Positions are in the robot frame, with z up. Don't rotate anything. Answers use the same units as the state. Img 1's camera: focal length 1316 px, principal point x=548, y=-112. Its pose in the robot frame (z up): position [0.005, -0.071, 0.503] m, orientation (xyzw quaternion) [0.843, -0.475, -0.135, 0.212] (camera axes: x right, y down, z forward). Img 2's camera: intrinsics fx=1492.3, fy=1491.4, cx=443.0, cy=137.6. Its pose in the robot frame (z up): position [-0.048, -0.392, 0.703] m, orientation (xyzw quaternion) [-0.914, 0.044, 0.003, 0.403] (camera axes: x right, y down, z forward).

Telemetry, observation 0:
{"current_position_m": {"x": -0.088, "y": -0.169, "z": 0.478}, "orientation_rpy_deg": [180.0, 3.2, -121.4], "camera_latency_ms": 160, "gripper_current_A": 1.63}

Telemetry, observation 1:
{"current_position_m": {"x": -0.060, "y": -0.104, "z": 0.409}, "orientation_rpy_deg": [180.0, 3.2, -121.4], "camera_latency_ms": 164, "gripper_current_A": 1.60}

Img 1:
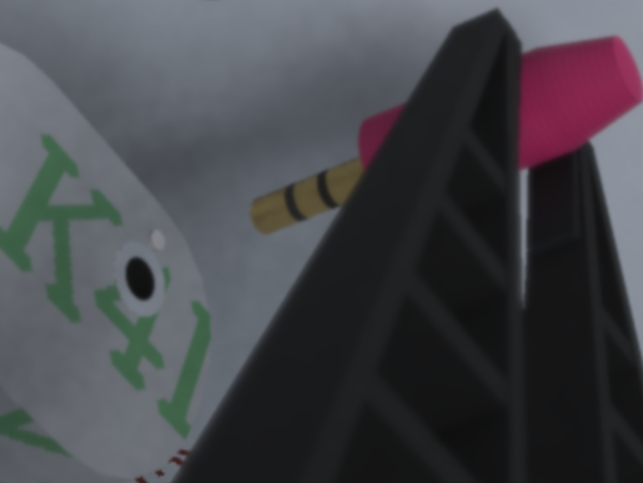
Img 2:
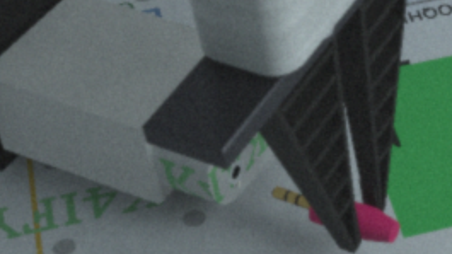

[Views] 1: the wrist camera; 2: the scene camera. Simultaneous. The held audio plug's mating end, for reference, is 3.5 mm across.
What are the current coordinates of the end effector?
{"x": -0.060, "y": -0.104, "z": 0.409}
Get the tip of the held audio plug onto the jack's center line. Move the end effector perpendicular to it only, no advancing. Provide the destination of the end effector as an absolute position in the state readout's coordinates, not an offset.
{"x": -0.060, "y": -0.104, "z": 0.411}
